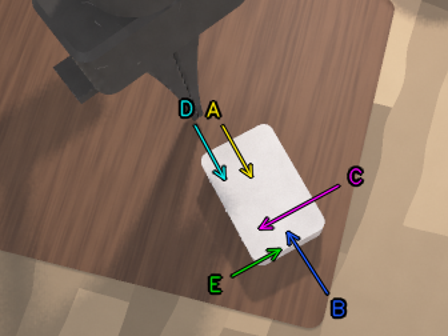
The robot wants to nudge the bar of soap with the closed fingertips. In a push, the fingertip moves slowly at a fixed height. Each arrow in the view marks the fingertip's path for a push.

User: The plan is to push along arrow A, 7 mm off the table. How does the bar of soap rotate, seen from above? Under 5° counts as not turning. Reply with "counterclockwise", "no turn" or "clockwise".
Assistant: no turn
